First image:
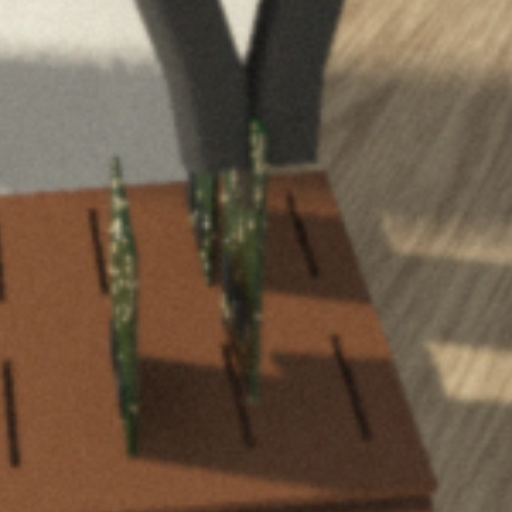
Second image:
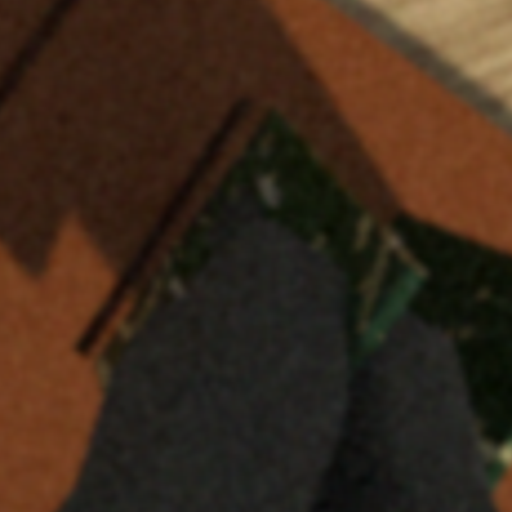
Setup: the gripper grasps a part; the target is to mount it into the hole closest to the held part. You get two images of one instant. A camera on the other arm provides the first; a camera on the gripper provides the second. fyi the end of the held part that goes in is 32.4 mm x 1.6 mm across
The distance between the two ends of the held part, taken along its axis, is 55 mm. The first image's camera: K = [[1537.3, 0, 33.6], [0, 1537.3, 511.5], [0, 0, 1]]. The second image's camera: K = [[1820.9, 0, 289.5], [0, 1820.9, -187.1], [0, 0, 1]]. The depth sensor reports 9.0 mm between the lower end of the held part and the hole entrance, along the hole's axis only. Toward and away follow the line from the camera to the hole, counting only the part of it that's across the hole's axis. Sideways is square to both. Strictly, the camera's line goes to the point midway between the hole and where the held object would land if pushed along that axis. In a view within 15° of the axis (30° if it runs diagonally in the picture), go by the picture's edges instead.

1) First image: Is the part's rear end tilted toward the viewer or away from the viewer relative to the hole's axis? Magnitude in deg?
9.5 degrees away
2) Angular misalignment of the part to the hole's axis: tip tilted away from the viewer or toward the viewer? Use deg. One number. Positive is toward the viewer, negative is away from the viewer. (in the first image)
9.5
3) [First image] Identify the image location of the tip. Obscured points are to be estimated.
(239, 361)
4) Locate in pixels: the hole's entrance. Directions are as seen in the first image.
(237, 394)
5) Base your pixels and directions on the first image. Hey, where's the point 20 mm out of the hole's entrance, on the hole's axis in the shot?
(242, 317)
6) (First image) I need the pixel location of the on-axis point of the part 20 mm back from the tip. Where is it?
(241, 271)
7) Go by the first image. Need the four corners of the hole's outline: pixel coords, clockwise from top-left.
(220, 343), (230, 342), (256, 448), (245, 449)
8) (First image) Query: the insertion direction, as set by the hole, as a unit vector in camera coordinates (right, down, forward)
[0.04, 0.70, 0.72]
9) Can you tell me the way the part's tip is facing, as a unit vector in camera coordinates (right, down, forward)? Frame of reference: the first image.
[0.05, 0.81, 0.59]
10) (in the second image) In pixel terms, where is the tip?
(188, 236)
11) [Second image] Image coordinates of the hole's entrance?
(165, 224)
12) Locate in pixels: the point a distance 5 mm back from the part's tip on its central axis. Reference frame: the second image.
(195, 250)
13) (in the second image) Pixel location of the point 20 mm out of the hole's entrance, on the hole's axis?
(213, 253)
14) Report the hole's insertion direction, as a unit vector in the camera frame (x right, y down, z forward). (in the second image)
[-0.30, 0.07, 0.95]
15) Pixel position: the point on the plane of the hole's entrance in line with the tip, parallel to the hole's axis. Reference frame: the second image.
(167, 223)
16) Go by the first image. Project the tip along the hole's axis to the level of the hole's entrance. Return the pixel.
(236, 394)
